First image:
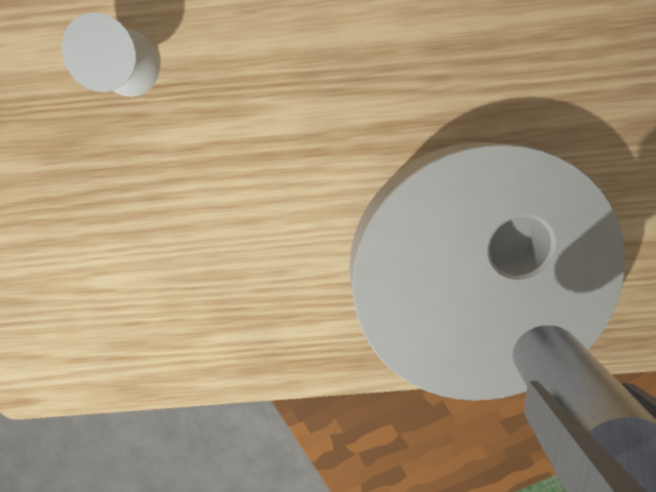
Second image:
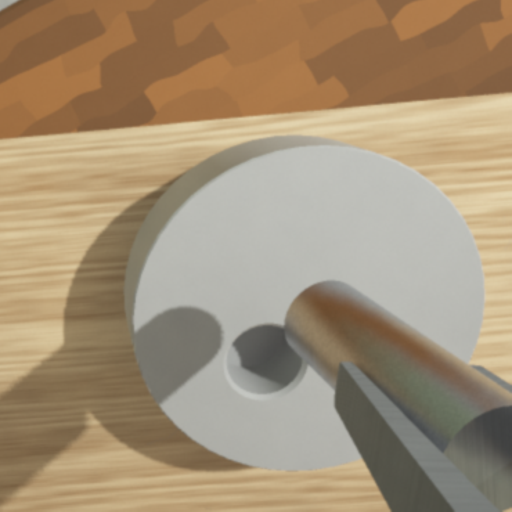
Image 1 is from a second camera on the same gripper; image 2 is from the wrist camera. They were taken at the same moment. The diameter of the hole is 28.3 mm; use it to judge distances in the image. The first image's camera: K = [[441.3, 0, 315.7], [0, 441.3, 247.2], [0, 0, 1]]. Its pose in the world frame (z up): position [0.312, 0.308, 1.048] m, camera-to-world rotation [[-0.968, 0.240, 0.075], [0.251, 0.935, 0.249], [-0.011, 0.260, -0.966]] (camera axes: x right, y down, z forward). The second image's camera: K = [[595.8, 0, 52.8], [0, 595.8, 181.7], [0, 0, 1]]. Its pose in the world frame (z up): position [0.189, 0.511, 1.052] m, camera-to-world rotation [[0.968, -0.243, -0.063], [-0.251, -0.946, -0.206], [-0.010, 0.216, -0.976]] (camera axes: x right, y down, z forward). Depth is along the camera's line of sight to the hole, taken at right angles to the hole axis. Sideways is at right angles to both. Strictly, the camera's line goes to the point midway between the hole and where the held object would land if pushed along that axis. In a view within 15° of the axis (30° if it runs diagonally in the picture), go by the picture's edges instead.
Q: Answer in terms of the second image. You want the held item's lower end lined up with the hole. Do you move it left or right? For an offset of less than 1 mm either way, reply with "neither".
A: Left

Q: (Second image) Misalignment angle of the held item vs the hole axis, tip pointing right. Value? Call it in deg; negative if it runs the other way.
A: -5

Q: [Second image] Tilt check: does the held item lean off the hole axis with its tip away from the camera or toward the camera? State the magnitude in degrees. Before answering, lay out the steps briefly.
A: If it were straight, the held item would be seen about 34° from end-on
It's seen about 41° from end-on
Its rear end leans 41 - 34 = 7° away from the camera, so its tip points toward the camera
So: 7 deg toward

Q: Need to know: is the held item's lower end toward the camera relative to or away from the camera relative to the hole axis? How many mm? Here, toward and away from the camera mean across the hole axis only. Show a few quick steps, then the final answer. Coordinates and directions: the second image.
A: The second image: tip at [324, 320], hole at [265, 362]
The first image: tip at [546, 354], hole at [521, 247]
Let g be the gap along the axis, d the offset away from the second image's camera, and s the offset to the right in the second image
s ≈ 23.5 mm
In the second image it looks -1.8 mm out along the axis: 0.56 g + 0.83 d - 0.07 s = -1.8
In the first image it looks 31.0 mm out along the axis: 0.48 g - 0.82 d - 0.32 s = 31.0
Solving: g = 37.1 mm, d = -25.2 mm
So: 25.2 mm toward
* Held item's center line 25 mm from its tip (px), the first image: [571, 388]
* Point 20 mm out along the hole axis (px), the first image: [542, 260]
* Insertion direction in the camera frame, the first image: [0.01, -0.26, 0.97]
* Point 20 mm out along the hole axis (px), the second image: [286, 392]
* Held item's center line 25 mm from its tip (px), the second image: [379, 365]
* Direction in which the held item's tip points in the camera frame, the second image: [-0.13, -0.24, 0.96]
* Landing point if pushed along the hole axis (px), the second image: [279, 274]
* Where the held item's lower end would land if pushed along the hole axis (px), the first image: [508, 316]

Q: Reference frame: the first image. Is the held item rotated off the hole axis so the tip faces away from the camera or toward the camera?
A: Away

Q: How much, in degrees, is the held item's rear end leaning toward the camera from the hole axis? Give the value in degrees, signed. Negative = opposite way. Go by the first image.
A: +7
